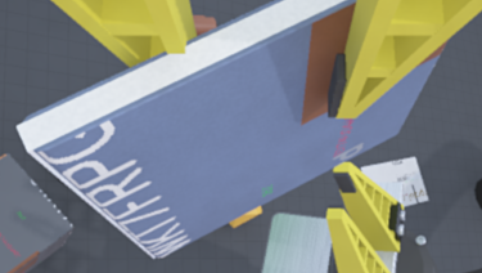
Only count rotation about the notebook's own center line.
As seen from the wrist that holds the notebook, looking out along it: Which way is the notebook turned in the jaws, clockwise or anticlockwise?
Anticlockwise
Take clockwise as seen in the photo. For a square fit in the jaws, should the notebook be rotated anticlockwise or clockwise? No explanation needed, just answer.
Clockwise
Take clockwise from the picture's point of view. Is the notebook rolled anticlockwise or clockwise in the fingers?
Anticlockwise
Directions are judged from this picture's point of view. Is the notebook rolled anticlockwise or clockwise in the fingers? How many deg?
Anticlockwise, 29°
